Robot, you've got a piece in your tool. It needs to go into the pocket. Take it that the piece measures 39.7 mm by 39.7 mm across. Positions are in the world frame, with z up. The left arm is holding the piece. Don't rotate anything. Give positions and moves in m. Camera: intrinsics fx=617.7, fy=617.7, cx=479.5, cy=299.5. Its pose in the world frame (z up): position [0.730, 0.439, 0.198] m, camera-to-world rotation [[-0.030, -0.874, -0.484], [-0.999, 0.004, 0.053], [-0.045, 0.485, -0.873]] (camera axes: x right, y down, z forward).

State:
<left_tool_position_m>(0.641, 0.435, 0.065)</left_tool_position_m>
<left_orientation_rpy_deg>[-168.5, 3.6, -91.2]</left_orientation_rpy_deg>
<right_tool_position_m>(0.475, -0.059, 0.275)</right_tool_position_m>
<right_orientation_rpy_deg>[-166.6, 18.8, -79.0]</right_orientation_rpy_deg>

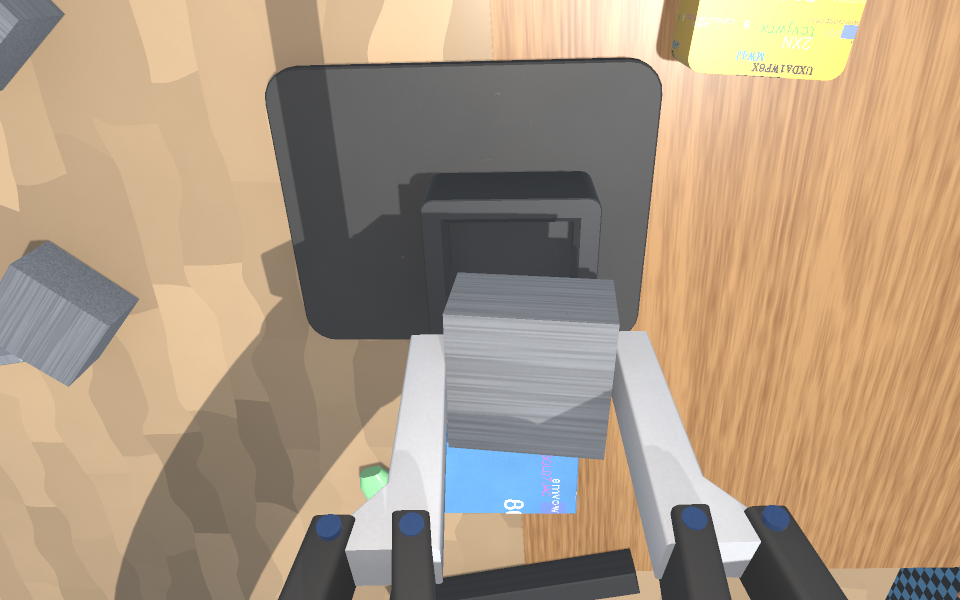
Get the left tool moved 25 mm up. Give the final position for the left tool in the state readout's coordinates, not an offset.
(0.641, 0.435, 0.090)
